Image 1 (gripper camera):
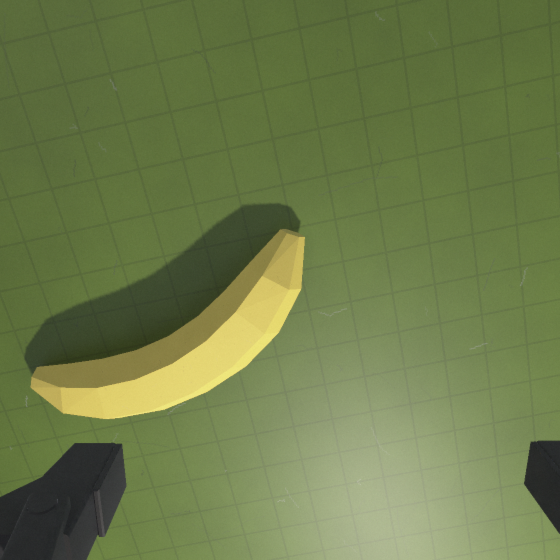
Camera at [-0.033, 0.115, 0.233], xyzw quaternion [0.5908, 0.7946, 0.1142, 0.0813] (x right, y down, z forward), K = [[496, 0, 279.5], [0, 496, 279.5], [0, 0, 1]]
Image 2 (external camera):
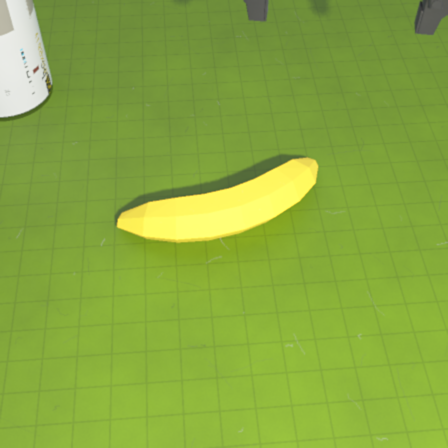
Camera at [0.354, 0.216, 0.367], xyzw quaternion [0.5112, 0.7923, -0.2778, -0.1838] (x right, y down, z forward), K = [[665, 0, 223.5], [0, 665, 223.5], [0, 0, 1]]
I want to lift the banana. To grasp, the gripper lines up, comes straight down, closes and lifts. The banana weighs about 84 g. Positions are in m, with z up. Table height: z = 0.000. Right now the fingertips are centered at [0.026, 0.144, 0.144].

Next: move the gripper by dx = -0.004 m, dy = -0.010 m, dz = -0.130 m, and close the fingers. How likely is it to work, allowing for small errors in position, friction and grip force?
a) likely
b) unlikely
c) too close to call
b
